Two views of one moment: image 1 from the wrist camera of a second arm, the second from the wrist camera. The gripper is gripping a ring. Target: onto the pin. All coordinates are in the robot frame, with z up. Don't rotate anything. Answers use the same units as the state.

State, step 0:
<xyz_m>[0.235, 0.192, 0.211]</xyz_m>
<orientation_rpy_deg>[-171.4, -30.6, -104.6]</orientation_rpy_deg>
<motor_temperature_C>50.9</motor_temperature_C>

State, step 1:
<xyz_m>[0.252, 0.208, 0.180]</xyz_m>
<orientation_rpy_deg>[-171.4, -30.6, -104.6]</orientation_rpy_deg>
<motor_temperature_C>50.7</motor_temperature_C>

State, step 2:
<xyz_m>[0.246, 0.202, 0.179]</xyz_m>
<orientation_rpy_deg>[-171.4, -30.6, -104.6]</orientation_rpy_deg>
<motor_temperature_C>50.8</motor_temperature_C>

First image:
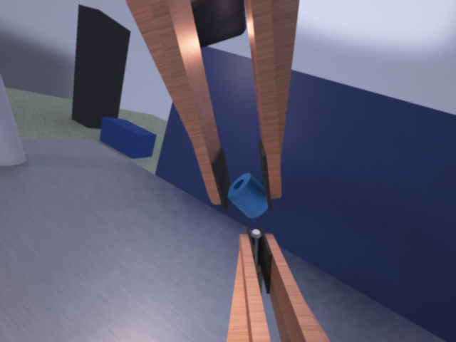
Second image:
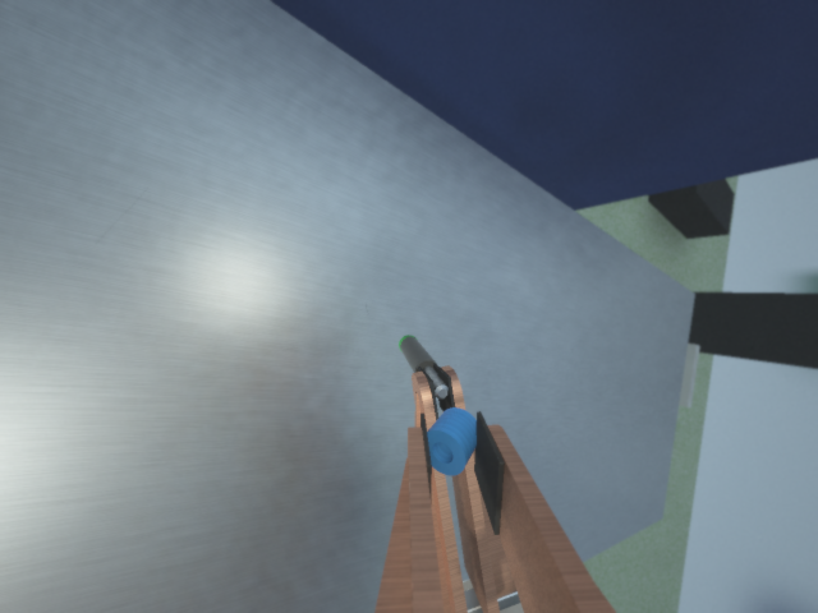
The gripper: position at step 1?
[0.252, 0.208, 0.180]
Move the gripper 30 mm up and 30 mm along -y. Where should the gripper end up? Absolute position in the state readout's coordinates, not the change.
[0.246, 0.172, 0.209]
